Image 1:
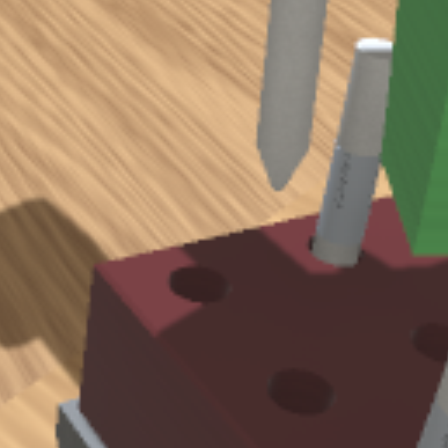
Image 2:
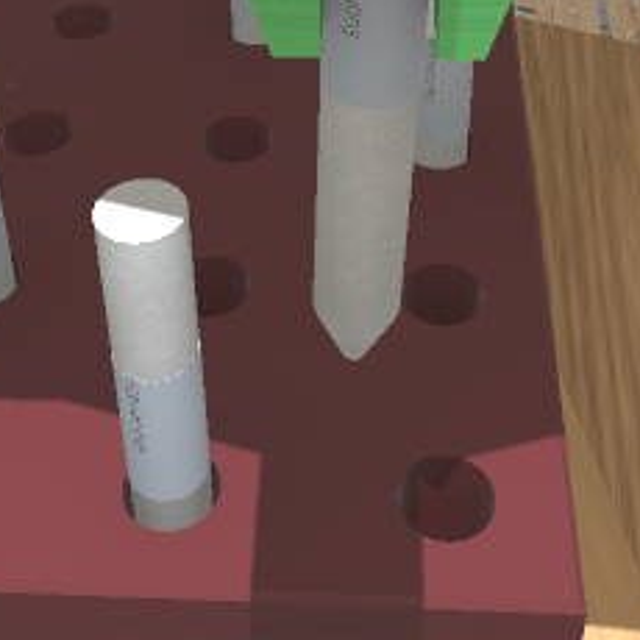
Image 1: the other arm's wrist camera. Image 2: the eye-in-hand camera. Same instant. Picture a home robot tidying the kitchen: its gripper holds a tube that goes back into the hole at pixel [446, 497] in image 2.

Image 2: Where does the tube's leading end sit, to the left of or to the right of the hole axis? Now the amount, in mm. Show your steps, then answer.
Tip at (353, 351), hole at (446, 497)
Gap along the axis ≈ 19.8 mm
Pushed straight in, it lands at (352, 469)
Its miss has a component of 94.9 px to the left
Scale that way ≈ 8.75 px/mm
Offset = 94.9 / 8.75 = 10.8 mm
So: Left, 10.8 mm

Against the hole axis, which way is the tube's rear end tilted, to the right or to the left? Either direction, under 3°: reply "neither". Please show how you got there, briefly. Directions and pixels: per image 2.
Tip at (353, 351)
30 mm back along its center line: (366, 143)
If it were straight, that would be at (354, 132)
The difference has a component of 12.6 px to the right
At about 10.61 px/mm, that's 12.6 / 10.61 = 1.2 mm
Its rear end leans asin(1.2 / 30) = 2° that way, so its tip points to the left
So: neither

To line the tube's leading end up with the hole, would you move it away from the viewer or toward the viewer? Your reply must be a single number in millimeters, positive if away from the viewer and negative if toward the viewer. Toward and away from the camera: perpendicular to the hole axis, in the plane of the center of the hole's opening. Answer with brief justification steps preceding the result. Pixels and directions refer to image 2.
Image 2: tip at (353, 351), hole at (446, 497)
Image 1: tip at (277, 187), hole at (199, 284)
Let g be the gap along the axis, d the offset away from image 2's camera, and s the offset to the right in image 2
s ≈ -10.9 mm
In image 2 it looks 13.5 mm out along the axis: 0.59 g + 0.81 d + 0.05 s = 13.5
In image 1 it looks 18.5 mm out along the axis: 0.82 g - 0.46 d - 0.34 s = 18.5
Solving: g = 19.7 mm, d = 3.0 mm
So: -3.0

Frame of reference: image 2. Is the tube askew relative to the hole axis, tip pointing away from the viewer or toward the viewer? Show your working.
Tip at (353, 351)
30 mm back along its center line: (366, 143)
If it were straight, that would be at (354, 132)
The difference has a component of 10.6 px toward the viewer
At about 6.75 px/mm, that's 10.6 / 6.75 = 1.6 mm
Its rear end leans asin(1.6 / 30) = 3° that way, so its tip points away from the viewer
So: Away

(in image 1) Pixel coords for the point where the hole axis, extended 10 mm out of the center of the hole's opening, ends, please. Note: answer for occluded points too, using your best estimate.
(207, 237)

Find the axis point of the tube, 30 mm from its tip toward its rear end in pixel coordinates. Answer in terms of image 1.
(296, 23)

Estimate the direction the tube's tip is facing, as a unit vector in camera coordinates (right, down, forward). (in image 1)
[-0.04, 0.87, 0.49]

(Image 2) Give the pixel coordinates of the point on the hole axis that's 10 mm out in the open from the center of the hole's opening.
(450, 439)

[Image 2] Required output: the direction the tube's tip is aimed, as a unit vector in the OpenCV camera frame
[-0.04, 0.82, 0.58]

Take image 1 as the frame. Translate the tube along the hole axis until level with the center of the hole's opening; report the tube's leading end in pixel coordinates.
(258, 281)
